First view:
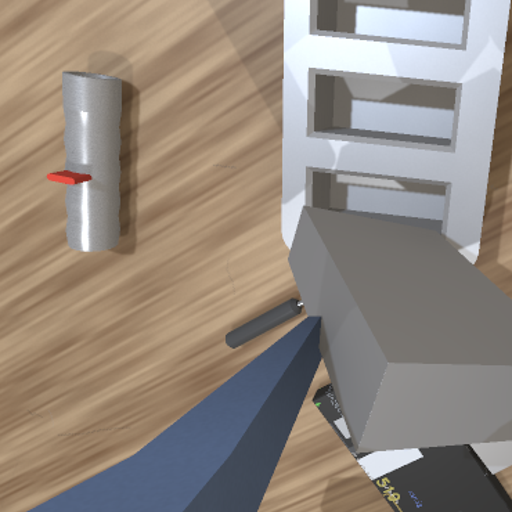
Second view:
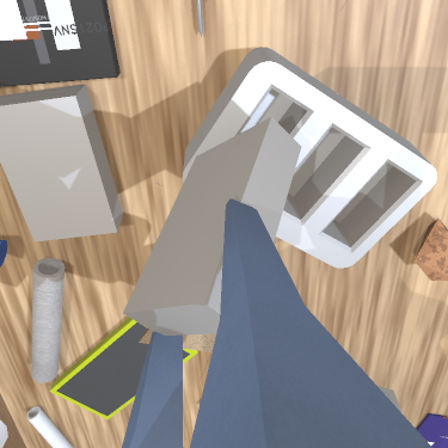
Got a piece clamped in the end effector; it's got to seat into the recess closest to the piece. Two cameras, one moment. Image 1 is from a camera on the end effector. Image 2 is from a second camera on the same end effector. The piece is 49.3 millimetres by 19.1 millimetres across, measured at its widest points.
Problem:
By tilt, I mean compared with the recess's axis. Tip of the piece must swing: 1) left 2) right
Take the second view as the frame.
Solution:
1
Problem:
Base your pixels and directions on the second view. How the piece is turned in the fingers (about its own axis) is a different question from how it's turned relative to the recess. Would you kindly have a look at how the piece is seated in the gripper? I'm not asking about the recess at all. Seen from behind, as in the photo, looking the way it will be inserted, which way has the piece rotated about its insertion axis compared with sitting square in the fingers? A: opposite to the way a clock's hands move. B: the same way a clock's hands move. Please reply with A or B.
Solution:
B
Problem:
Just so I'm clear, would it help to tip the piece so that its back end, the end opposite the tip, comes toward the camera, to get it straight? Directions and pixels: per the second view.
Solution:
Yes
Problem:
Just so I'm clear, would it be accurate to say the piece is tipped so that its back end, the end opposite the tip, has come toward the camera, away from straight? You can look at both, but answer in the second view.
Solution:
No
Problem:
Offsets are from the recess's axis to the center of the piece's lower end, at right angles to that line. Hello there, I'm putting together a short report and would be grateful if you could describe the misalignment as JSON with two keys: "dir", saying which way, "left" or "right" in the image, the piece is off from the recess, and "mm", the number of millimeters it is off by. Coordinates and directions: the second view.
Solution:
{"dir": "left", "mm": 6.9}
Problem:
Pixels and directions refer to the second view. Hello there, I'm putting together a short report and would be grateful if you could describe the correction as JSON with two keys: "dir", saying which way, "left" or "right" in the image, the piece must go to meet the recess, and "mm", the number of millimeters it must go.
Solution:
{"dir": "right", "mm": 6.9}
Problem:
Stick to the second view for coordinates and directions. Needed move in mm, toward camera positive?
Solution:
-5.8 mm
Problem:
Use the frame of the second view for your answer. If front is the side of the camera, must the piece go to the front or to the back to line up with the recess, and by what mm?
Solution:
To the back, 5.8 mm.
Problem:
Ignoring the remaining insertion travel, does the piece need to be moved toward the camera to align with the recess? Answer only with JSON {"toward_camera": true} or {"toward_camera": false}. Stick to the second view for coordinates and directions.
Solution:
{"toward_camera": false}
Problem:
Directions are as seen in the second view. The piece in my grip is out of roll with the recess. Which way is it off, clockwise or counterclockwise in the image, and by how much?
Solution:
Clockwise, by 14.1°.
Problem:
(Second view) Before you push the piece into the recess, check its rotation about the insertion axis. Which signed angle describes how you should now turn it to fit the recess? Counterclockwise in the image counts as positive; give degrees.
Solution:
+14.1°
